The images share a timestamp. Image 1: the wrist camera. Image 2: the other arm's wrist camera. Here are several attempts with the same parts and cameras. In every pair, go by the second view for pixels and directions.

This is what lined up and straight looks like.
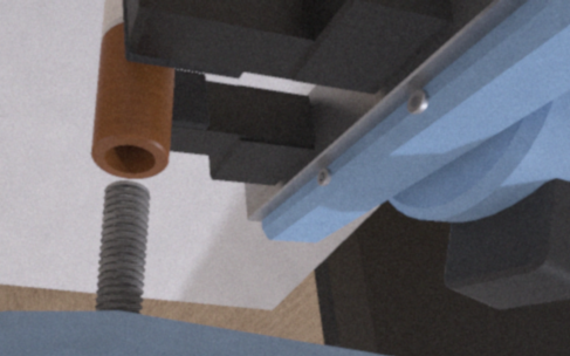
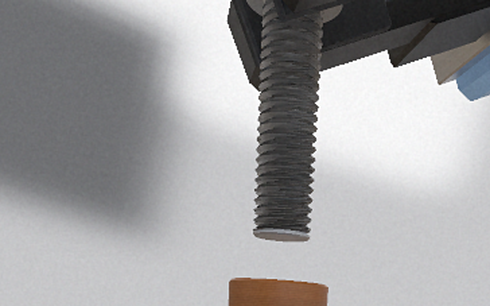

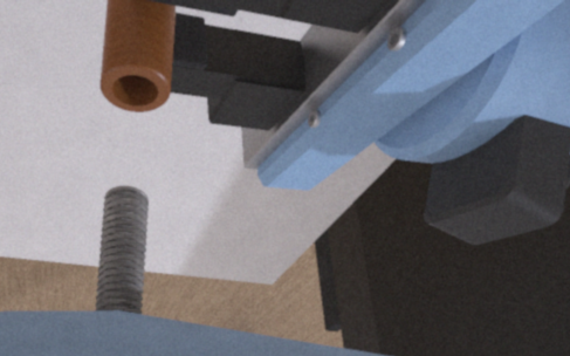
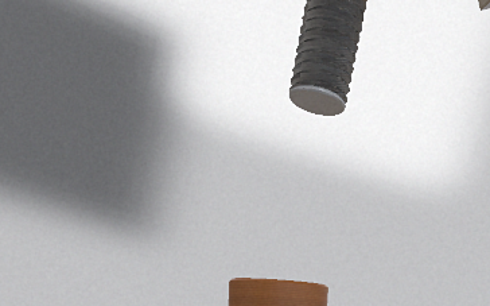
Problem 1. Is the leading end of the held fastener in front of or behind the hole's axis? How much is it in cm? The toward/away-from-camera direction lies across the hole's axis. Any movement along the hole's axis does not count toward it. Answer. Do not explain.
behind, 0.11 cm

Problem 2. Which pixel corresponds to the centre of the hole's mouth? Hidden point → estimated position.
(279, 282)

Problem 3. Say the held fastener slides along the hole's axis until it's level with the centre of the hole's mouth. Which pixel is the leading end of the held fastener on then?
(305, 284)

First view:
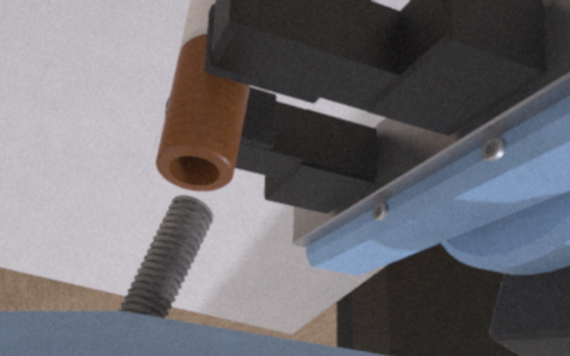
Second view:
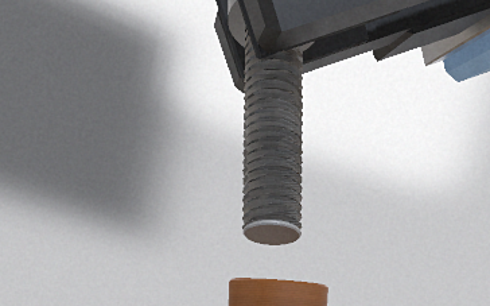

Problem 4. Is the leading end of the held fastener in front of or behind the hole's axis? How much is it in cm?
in front, 0.19 cm

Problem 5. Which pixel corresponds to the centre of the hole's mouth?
(279, 282)

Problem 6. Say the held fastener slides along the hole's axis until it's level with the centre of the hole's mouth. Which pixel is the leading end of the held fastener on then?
(269, 281)

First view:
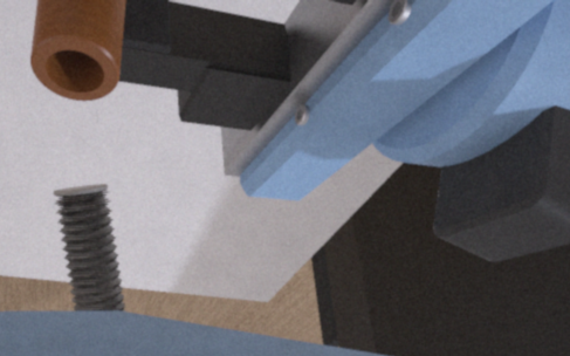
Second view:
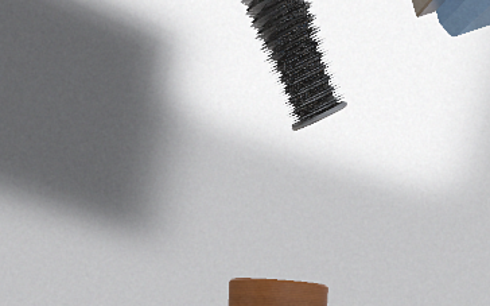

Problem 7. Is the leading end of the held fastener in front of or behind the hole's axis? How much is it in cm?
in front, 0.24 cm

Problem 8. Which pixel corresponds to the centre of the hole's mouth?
(279, 282)

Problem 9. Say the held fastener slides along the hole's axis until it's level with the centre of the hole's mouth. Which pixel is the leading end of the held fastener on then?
(310, 283)

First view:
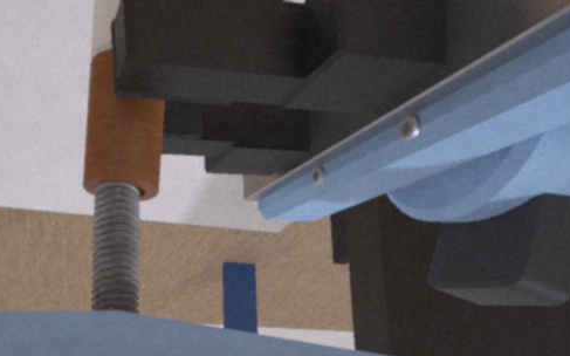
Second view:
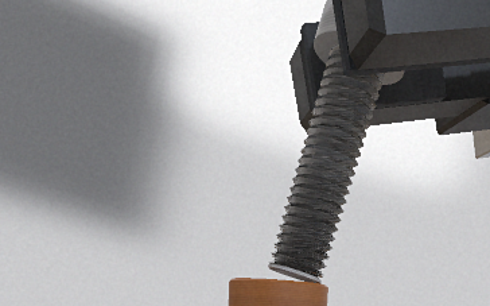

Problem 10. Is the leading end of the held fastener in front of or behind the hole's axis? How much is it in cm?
behind, 0.13 cm

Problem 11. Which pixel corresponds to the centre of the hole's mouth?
(279, 282)

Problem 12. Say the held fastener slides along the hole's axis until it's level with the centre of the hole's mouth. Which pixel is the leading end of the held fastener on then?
(293, 283)

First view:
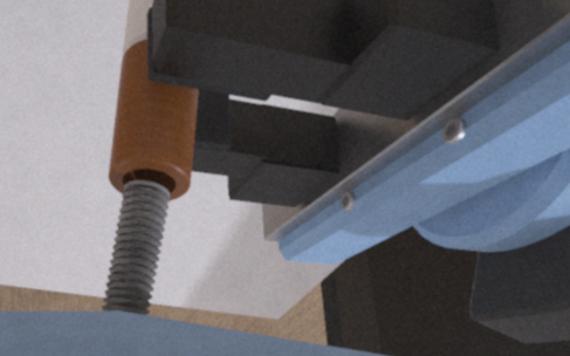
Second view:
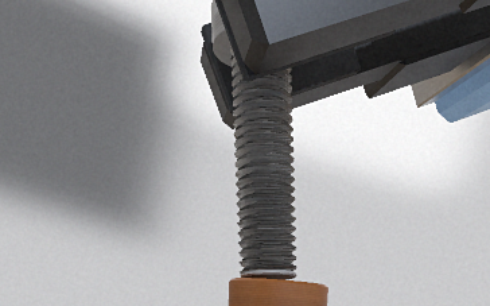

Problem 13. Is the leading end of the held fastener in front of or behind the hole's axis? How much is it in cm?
in front, 0.02 cm

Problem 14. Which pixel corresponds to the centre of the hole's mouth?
(279, 282)

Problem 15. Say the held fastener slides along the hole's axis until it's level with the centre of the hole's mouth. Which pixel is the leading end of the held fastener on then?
(268, 281)
